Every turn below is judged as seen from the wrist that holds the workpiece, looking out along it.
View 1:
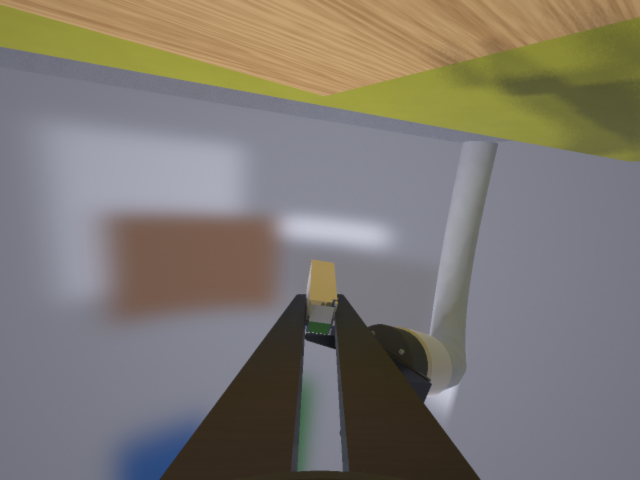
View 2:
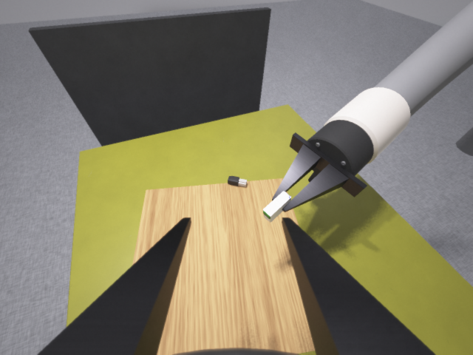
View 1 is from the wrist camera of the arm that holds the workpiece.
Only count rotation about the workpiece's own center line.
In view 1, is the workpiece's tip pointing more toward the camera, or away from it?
away
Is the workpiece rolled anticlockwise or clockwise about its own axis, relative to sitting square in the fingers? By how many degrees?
9.5° clockwise
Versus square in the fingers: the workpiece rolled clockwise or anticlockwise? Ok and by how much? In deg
9.5° clockwise
